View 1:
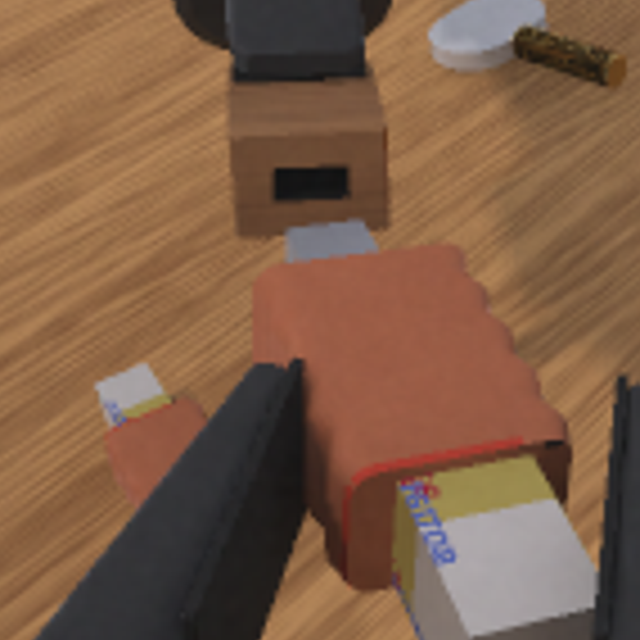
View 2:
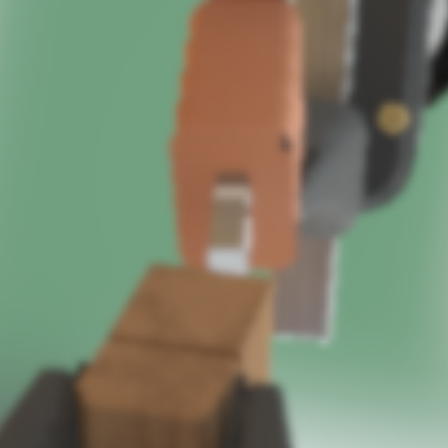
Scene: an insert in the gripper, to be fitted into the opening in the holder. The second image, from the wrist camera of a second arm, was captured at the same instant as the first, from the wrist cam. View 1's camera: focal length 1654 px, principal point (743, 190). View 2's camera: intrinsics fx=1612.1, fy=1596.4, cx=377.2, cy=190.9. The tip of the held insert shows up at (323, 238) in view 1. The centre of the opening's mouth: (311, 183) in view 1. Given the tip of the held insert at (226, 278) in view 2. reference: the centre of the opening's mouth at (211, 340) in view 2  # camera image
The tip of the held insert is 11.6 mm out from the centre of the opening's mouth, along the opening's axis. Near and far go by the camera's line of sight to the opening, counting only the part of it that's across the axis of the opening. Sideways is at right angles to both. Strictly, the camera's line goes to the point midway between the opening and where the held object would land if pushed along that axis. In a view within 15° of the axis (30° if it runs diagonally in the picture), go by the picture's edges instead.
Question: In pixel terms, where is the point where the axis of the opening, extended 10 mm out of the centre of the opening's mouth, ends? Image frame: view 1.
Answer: (315, 220)
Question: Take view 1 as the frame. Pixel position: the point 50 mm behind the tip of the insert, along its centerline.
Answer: (492, 579)
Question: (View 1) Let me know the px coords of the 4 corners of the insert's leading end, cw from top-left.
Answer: (284, 227), (362, 218), (360, 248), (284, 258)
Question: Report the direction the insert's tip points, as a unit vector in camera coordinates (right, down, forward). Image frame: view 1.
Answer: [-0.45, -0.50, 0.74]
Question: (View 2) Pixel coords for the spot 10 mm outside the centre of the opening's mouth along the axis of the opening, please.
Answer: (234, 292)
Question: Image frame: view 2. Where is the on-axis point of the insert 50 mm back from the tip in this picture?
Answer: (251, 29)
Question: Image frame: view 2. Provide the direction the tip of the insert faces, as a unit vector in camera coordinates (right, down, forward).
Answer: [0.01, 0.60, -0.80]
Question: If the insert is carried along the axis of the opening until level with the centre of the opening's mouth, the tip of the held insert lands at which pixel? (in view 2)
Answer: (198, 332)
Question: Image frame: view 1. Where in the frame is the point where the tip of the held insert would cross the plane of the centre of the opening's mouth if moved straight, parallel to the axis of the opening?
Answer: (318, 194)
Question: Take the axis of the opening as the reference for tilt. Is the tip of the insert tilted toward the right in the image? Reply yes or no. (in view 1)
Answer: no
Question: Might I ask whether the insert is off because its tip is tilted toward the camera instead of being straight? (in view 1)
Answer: Yes
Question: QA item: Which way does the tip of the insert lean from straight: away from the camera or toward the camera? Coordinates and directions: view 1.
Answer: The tip leans 11° toward the camera.
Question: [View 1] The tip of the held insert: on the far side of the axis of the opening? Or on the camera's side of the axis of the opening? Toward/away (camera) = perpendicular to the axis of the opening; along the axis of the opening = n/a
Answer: far side
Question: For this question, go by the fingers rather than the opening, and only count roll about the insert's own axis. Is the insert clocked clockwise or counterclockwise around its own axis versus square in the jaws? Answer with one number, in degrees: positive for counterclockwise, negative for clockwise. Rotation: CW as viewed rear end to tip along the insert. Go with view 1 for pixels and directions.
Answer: -5
